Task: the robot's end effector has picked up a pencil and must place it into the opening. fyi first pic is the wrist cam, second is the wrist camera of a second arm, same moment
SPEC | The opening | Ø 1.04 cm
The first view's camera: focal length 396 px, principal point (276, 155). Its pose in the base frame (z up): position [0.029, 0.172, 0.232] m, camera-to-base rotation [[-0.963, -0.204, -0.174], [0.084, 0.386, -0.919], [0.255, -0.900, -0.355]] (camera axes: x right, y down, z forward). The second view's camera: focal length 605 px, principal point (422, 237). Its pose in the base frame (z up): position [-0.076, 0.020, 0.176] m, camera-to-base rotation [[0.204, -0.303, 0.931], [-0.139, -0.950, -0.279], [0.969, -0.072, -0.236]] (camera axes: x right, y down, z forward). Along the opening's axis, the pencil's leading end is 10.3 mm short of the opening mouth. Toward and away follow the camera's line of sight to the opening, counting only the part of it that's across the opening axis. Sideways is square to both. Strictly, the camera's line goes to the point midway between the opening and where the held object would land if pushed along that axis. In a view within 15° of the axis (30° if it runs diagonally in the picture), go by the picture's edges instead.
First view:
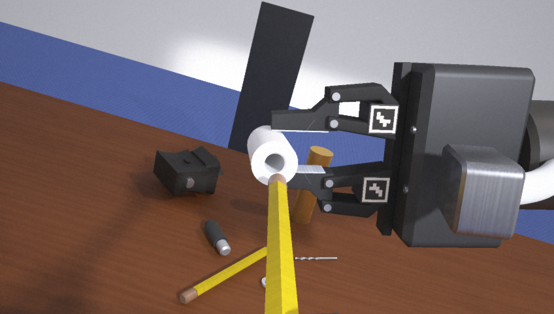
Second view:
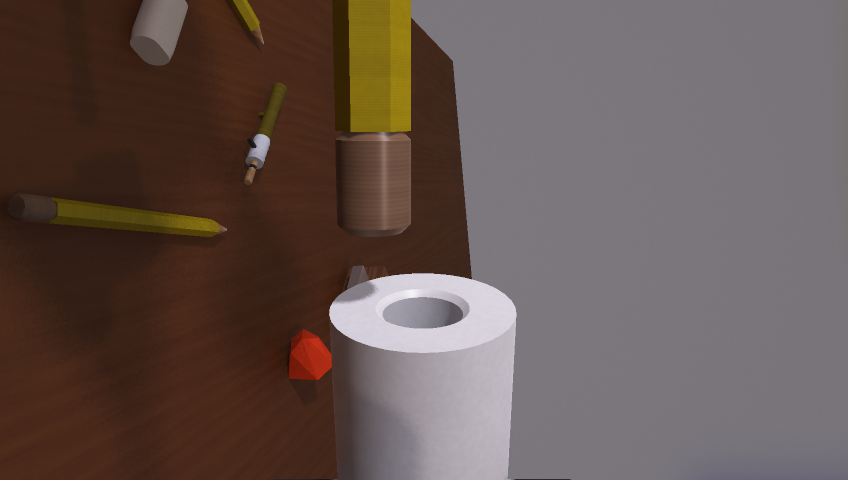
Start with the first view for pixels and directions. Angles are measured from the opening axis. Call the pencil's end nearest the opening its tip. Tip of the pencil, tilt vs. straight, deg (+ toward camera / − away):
-3°
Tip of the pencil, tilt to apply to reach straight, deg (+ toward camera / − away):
3°
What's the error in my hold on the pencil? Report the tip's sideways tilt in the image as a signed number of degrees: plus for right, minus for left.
6°
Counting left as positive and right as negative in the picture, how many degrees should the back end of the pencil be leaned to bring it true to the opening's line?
-6°
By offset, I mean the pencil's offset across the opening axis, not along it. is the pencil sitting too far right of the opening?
no
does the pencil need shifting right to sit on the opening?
yes
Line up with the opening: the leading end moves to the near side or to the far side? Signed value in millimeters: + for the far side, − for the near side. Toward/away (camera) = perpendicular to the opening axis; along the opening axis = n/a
-5.6
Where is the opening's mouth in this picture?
(274, 163)
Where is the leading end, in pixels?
(277, 181)
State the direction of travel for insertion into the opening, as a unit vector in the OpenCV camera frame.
[-0.12, -0.25, 0.96]
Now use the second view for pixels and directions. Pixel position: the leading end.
(374, 231)
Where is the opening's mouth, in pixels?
(422, 307)
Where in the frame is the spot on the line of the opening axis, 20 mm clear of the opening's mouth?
(422, 152)
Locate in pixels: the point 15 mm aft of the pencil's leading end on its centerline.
(372, 106)
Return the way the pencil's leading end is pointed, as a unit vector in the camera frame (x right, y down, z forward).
[-0.01, 0.98, 0.20]
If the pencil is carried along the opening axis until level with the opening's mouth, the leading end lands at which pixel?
(376, 308)
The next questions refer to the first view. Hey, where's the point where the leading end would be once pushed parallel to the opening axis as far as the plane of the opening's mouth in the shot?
(274, 175)
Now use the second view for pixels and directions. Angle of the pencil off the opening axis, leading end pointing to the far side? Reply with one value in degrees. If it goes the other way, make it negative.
-6
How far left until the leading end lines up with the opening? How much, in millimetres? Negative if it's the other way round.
-6.0
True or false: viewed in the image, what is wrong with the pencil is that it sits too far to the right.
False
